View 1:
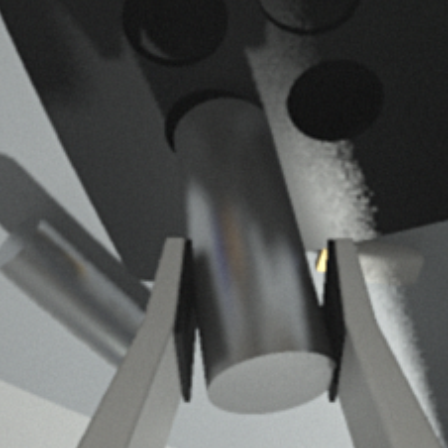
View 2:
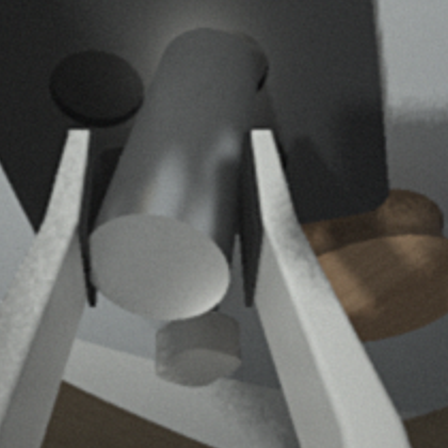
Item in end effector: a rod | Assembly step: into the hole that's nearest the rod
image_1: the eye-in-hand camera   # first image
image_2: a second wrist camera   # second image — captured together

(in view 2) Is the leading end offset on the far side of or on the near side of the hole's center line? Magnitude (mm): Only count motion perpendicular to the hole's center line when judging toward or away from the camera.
Near side, 0.6 mm
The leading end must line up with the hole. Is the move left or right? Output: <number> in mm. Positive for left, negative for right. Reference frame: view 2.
-2.7
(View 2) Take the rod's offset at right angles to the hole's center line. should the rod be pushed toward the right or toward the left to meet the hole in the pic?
toward the right
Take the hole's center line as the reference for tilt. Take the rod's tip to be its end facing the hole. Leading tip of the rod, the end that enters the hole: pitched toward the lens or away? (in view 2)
Away
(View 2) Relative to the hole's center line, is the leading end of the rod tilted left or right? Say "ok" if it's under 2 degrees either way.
Right
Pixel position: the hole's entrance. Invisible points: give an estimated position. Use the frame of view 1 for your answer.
(212, 130)
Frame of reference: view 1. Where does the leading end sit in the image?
(222, 136)
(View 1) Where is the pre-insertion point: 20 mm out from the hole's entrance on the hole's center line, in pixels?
(211, 176)
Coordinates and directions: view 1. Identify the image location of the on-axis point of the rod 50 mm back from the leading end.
(252, 286)
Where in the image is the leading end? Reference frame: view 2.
(208, 73)
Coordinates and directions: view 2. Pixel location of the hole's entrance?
(218, 69)
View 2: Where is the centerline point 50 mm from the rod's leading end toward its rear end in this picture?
(178, 187)
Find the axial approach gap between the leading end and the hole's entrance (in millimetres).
2.3 mm
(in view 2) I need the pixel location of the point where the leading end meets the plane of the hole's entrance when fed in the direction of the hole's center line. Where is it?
(208, 68)
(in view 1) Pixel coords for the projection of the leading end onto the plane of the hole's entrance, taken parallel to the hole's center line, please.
(222, 131)
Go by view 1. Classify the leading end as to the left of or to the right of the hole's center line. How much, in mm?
Right, 2.7 mm
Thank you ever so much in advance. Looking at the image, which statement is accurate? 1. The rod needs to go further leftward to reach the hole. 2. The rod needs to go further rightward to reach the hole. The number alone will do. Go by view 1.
1
